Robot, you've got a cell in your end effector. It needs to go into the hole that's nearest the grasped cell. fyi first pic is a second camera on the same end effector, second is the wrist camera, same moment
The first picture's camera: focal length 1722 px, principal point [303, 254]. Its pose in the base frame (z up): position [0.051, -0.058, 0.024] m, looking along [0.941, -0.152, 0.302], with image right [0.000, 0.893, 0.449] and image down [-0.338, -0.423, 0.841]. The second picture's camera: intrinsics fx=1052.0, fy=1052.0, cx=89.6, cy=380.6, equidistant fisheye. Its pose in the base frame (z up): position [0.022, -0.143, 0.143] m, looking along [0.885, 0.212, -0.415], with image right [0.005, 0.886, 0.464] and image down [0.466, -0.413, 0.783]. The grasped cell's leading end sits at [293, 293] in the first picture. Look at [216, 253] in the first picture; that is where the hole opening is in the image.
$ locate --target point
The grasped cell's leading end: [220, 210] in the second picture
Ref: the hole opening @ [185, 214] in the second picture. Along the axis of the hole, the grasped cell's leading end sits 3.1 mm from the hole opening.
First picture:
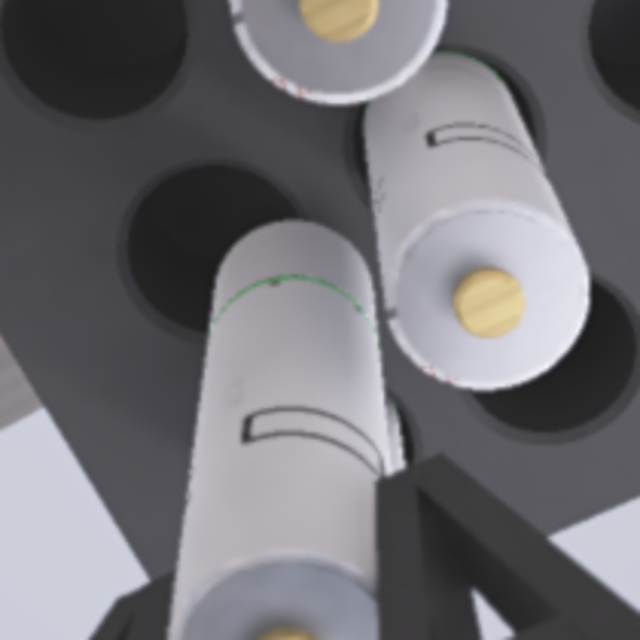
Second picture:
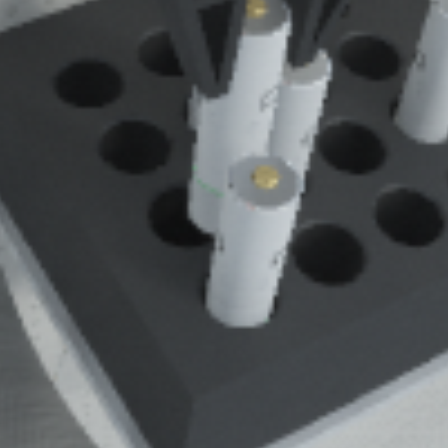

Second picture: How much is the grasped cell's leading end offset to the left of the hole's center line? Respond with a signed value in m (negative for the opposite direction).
-0.0056
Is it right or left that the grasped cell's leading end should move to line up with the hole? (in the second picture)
left
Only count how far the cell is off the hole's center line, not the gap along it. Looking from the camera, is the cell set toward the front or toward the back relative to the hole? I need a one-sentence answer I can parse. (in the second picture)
It is set toward the front.
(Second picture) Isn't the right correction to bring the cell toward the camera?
No
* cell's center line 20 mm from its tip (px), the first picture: [292, 421]
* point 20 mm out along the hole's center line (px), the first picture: [199, 371]
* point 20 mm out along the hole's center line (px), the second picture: [195, 135]
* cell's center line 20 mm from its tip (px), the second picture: [233, 129]
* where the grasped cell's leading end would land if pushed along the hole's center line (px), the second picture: [218, 222]
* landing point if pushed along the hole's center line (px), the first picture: [294, 276]
